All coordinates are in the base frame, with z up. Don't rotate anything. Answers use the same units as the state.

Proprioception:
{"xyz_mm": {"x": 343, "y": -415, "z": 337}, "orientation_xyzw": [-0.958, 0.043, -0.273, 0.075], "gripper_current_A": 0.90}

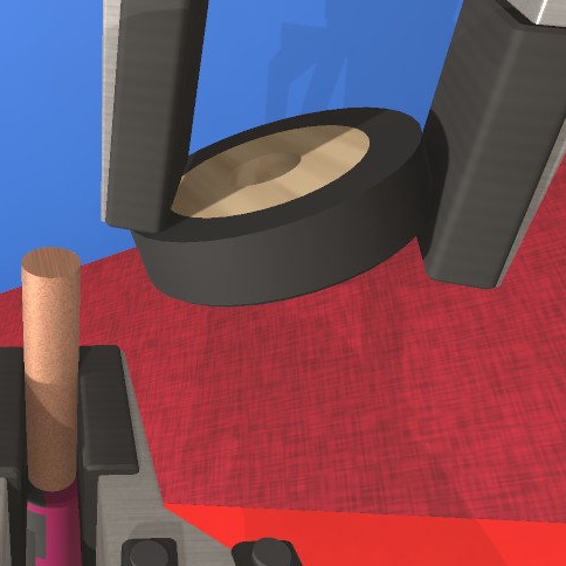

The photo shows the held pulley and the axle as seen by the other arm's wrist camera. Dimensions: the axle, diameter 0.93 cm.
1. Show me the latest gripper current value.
0.90 A
